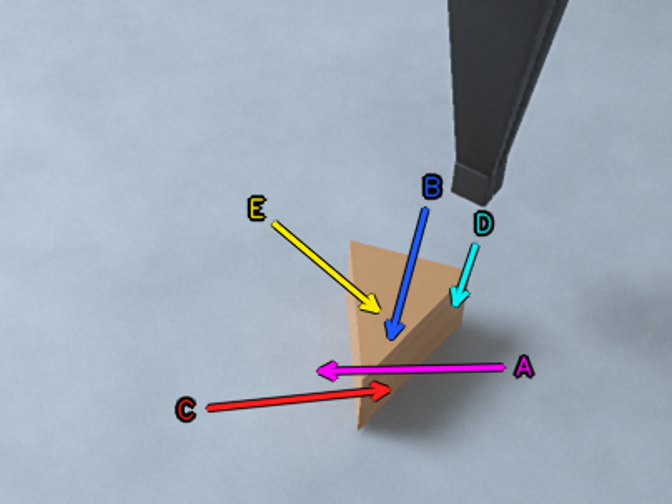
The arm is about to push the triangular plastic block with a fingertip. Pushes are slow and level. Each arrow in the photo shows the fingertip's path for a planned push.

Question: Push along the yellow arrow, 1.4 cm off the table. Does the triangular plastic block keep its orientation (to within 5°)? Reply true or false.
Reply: false
